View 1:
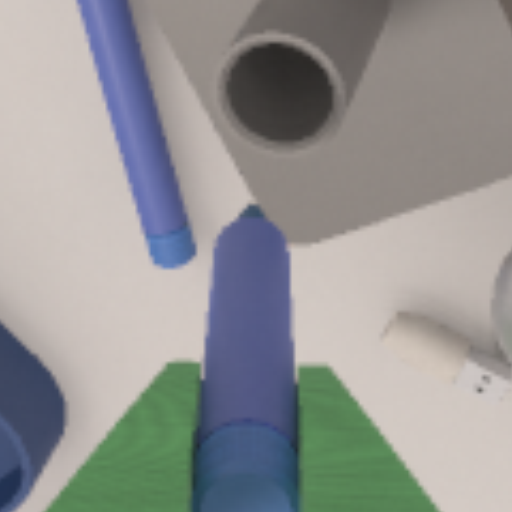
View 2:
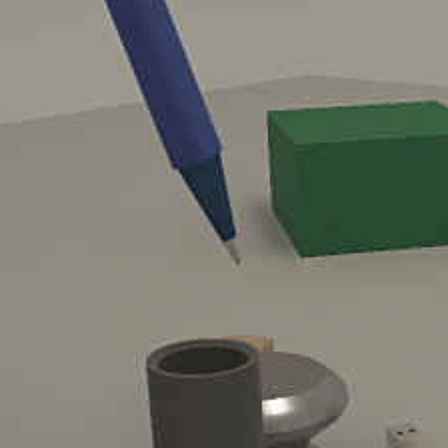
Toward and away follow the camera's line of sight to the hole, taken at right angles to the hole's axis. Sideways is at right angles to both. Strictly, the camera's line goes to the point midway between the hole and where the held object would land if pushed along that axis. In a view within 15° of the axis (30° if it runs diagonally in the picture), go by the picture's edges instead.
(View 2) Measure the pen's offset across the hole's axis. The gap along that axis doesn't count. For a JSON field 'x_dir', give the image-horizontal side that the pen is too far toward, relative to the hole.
right
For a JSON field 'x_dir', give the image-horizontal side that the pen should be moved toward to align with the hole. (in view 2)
left
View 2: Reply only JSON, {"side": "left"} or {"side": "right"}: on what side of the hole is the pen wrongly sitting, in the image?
{"side": "right"}
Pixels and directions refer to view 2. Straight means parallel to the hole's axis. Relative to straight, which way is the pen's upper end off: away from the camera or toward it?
Its upper end is off away from the camera.
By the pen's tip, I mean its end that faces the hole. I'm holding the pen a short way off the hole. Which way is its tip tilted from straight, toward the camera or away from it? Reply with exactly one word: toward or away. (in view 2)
toward
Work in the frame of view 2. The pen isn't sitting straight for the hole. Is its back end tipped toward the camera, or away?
Away
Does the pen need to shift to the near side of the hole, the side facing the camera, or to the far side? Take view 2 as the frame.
near
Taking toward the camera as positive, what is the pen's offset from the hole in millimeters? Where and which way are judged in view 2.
-7 mm
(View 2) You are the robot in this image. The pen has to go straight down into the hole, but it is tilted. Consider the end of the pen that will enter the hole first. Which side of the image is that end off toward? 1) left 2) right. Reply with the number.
2
